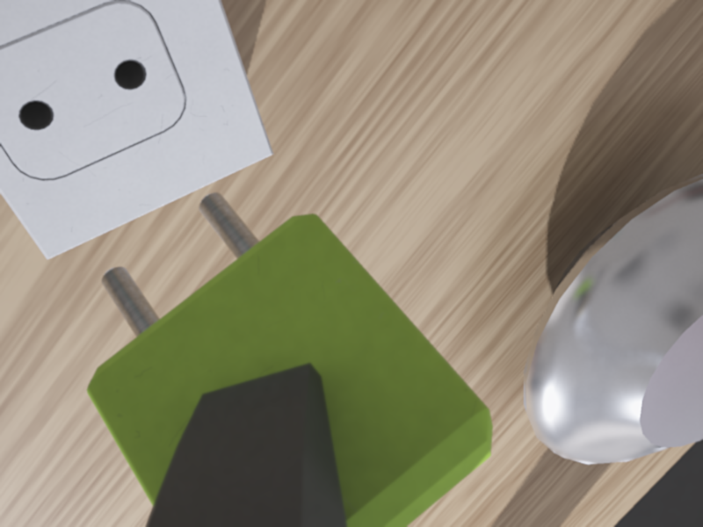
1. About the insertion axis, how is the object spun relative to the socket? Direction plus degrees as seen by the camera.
CCW 10°
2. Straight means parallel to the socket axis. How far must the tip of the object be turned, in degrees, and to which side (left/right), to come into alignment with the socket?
9 degrees, right
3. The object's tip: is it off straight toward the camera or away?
Toward, by 15°.
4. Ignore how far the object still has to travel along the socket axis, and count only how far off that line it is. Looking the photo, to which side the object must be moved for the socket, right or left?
Left
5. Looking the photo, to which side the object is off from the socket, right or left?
Right
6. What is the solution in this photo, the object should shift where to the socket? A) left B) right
A
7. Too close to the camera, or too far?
Too far.
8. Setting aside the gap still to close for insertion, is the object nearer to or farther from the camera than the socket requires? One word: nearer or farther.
farther
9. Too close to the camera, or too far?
Too far.
